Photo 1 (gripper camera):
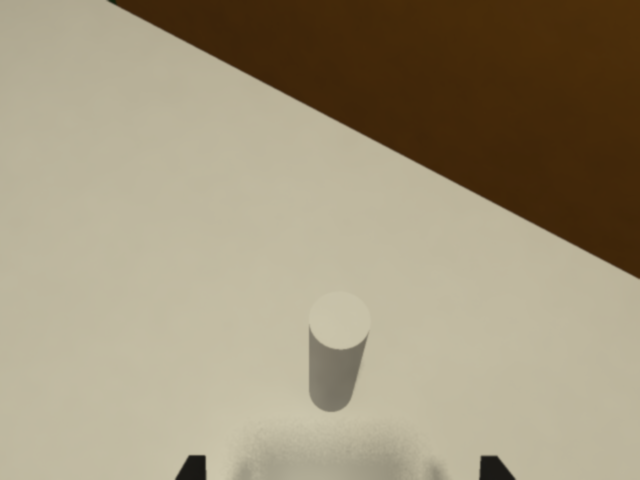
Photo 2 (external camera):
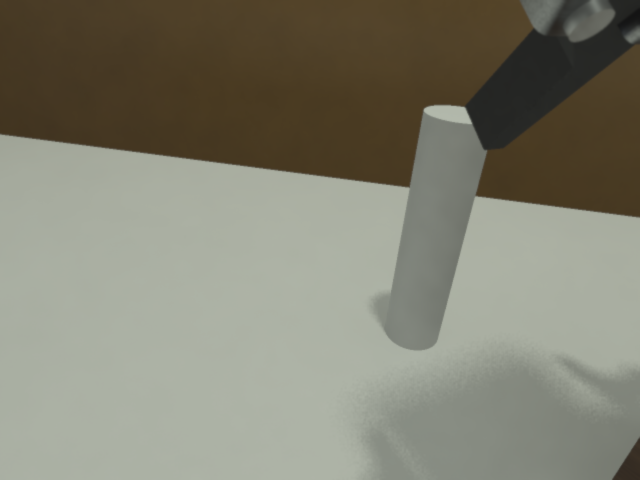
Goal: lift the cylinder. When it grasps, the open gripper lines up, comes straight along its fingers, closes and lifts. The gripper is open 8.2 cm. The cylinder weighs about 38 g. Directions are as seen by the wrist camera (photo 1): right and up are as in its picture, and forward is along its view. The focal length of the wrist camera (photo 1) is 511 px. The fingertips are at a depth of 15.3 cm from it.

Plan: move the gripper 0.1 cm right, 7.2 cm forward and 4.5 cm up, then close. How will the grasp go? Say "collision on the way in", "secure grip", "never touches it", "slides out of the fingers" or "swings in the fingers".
secure grip

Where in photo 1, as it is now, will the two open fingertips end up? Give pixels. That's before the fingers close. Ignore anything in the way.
(244, 294) and (429, 295)

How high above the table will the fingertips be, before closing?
7.3 cm

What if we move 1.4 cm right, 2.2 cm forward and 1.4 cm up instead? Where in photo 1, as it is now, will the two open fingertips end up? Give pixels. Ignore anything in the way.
(262, 399) and (501, 400)

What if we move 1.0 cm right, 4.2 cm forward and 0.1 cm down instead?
(256, 423) and (470, 423)

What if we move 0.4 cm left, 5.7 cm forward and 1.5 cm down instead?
(226, 443) and (425, 443)

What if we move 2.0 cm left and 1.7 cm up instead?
(140, 415) and (414, 415)

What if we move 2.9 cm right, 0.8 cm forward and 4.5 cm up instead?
(302, 316) and (562, 317)
